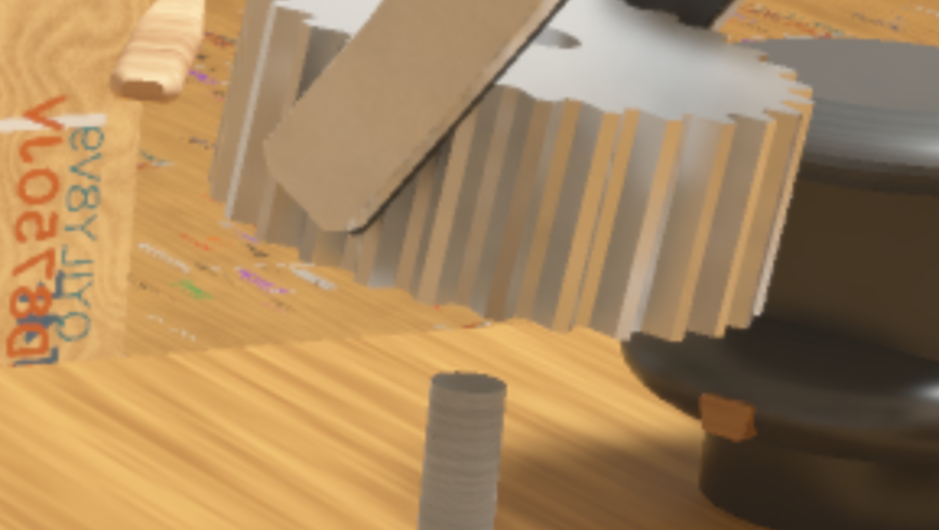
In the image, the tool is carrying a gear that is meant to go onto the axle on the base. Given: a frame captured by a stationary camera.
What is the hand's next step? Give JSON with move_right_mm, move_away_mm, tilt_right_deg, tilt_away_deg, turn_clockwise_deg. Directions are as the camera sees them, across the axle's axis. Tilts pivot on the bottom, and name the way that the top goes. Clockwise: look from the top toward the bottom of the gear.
{"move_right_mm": -0.2, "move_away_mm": -5.2, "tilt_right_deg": -8, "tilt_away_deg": 0, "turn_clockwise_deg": 0}
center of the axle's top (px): [468, 382]
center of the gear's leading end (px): [484, 242]
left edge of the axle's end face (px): [430, 378]
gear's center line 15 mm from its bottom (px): [520, 88]
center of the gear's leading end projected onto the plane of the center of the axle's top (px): [472, 367]
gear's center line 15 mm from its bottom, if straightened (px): [498, 84]
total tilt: 7.7°
